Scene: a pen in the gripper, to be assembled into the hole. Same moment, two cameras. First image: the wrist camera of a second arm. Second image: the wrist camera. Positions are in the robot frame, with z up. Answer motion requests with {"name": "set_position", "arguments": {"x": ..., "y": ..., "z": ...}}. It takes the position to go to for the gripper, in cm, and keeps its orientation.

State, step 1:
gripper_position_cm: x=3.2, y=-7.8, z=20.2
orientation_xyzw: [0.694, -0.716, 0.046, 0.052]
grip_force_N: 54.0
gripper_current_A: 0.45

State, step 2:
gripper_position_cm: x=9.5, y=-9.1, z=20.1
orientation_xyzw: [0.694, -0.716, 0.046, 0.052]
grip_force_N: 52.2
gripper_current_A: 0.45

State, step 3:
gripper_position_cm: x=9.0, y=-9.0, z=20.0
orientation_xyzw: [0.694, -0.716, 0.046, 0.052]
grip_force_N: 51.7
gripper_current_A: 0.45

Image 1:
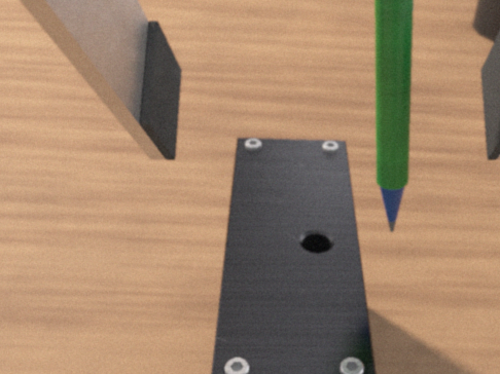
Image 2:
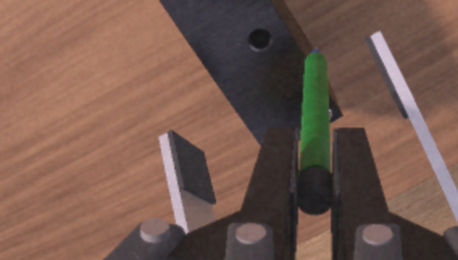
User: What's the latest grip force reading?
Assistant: 51.7 N
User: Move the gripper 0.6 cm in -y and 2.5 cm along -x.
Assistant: {"name": "set_position", "arguments": {"x": 6.5, "y": -9.6, "z": 20.0}}
